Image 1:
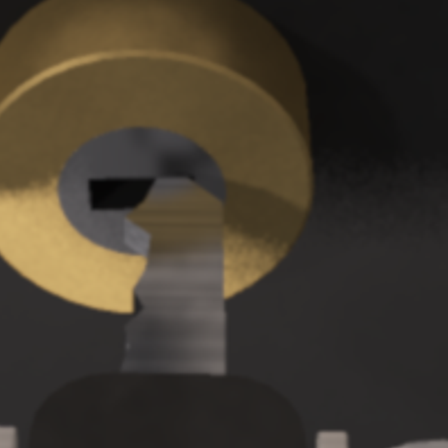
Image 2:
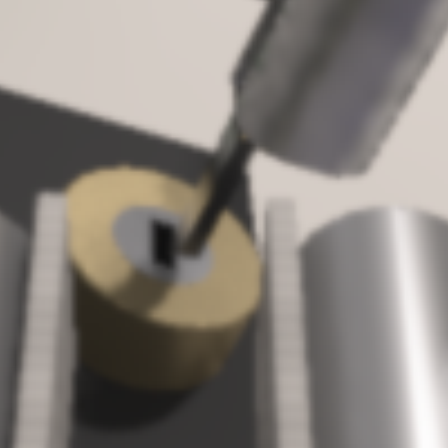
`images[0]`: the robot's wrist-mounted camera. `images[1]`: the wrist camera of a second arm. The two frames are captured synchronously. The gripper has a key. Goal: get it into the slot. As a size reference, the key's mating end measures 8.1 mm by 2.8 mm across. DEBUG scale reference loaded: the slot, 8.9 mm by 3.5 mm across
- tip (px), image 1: (172, 190)
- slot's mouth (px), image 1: (141, 193)
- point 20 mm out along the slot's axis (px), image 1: (135, 367)
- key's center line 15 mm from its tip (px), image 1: (169, 320)
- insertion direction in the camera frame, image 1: [0.00, -0.63, 0.78]
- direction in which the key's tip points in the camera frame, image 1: [0.00, -0.64, 0.77]
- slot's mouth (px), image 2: (163, 243)
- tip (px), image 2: (181, 251)
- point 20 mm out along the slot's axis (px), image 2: (223, 127)
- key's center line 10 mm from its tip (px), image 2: (210, 193)
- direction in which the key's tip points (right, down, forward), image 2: [-0.37, 0.81, 0.45]
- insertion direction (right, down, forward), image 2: [-0.38, 0.81, 0.45]
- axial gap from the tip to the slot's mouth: 2 mm
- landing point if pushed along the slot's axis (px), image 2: (175, 261)
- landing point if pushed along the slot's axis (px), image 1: (172, 176)
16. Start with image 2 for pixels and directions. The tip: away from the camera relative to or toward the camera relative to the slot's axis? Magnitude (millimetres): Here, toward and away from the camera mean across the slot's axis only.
2 mm toward
